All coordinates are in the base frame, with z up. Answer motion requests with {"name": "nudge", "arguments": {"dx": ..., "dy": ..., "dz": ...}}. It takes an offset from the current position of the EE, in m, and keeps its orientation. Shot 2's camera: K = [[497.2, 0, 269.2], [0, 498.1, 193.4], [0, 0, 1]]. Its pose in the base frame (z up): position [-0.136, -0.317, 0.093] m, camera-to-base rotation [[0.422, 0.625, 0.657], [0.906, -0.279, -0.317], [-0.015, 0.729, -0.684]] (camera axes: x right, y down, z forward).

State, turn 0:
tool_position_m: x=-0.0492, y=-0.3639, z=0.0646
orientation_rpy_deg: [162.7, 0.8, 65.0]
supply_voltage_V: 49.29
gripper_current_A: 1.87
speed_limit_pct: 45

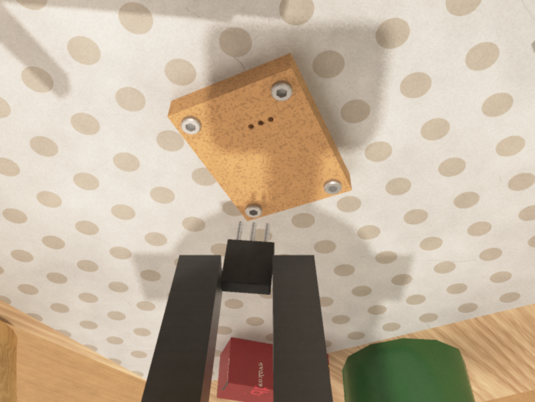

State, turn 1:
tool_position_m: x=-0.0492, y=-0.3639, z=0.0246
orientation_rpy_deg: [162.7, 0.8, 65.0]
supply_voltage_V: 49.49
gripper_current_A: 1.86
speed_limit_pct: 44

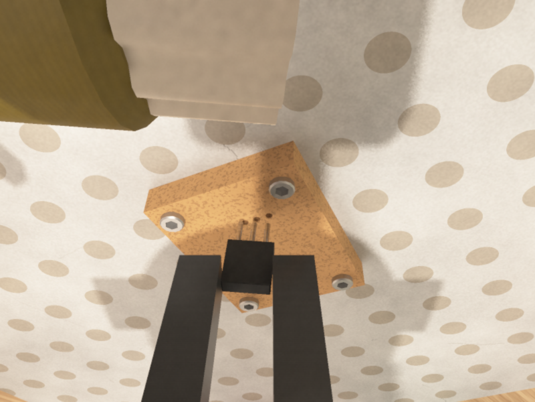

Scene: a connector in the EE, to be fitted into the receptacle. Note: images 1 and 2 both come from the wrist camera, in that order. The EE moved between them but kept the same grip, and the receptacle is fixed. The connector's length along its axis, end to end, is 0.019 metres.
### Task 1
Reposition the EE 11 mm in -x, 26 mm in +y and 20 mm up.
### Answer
{"name": "nudge", "arguments": {"dx": -0.0110, "dy": 0.0260, "dz": 0.0200}}
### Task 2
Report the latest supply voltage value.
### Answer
49.49 V
